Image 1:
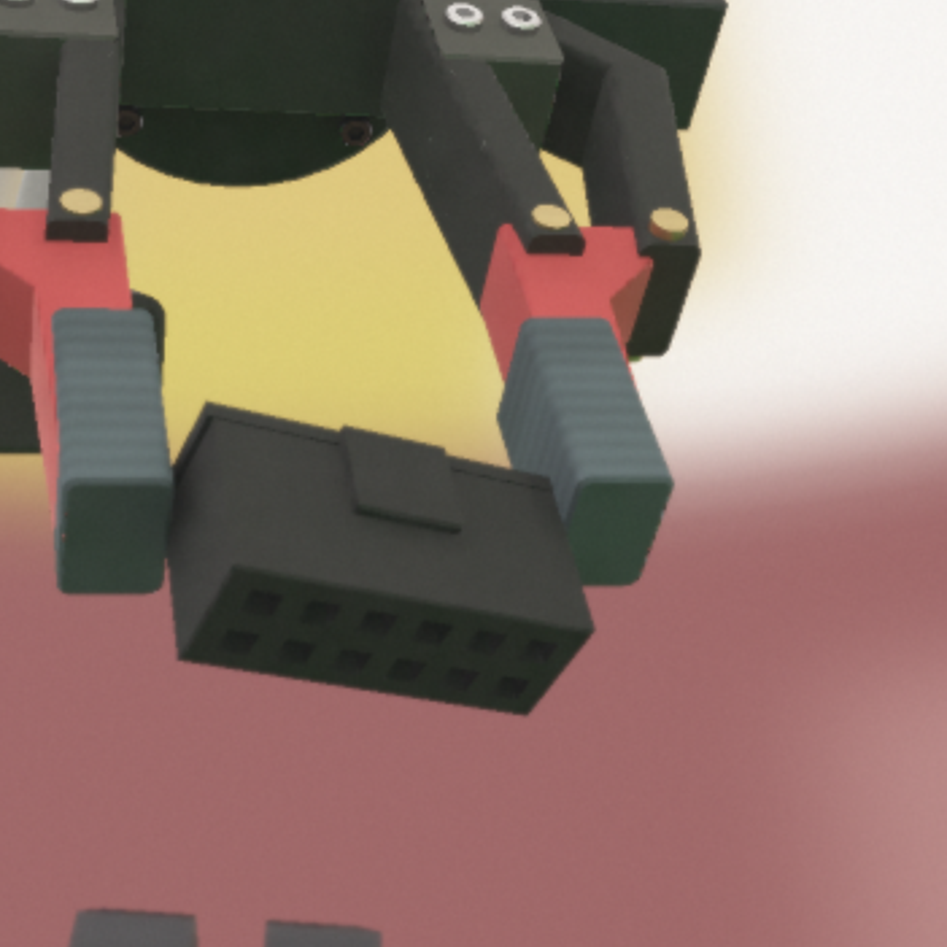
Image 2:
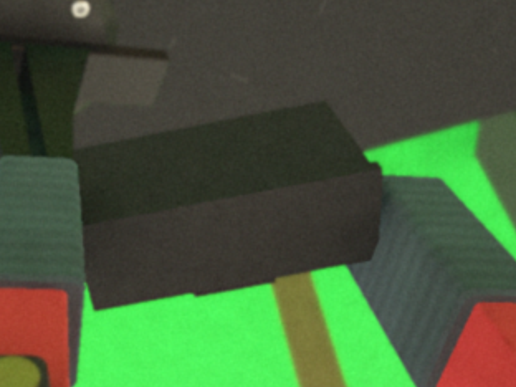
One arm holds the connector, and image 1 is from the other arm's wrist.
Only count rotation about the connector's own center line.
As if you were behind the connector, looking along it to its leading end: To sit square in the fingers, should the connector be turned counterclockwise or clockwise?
clockwise
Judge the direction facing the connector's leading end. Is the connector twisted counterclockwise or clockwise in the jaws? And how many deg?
clockwise, 16°
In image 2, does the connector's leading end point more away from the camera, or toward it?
away
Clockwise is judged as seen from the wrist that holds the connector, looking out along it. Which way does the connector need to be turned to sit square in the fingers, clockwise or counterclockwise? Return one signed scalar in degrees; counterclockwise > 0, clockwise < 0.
-16
